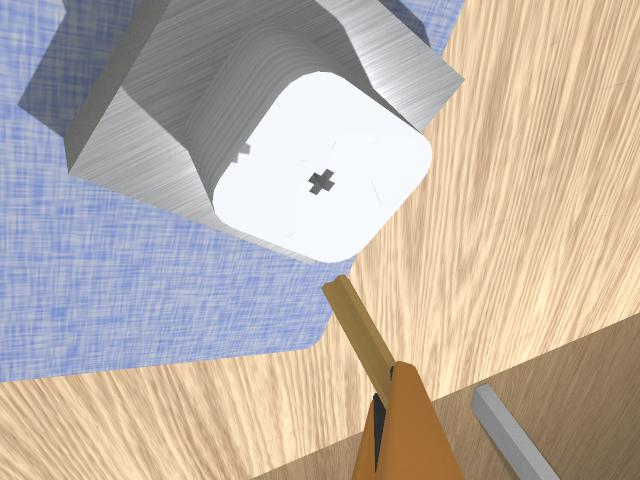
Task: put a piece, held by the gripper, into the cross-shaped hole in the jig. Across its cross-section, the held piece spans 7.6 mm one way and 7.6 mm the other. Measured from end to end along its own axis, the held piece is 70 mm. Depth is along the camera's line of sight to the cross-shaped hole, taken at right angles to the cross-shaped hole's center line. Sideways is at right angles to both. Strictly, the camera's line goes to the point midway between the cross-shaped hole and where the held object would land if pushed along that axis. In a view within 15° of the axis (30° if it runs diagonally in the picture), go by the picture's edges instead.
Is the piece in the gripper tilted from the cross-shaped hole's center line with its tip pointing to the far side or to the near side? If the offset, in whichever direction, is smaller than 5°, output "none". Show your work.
If it were straight, the piece would be seen about 51° from end-on
It's seen about 70° from end-on
Its back end leans 70 - 51 = 19° to the far side, so its tip points to the near side
Answer: near side

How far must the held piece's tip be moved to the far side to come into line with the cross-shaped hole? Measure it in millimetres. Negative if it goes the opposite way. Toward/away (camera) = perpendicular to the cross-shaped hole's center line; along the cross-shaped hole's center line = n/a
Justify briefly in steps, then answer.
Tip at (334, 282), cross-shaped hole at (321, 182)
Gap along the axis ≈ 33.7 mm
Pushed straight in, it lands at (287, 205)
Its miss has a component of 0.8 px to the far side
Scale that way ≈ 2.59 px/mm
Offset = 0.8 / 2.59 = 0.3 mm
Answer: -0.3

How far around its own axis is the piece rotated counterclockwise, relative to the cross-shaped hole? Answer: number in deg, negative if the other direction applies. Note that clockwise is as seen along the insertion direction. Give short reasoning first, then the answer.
Across its tip, its midline runs from (322, 285) to (346, 279)
Matched to the cross-shaped hole, that would run from (325, 281) to (342, 282)
So it's rolled about 22° counterclockwise
Answer: 22

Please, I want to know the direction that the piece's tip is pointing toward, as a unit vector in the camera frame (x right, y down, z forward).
[-0.44, -0.80, 0.41]
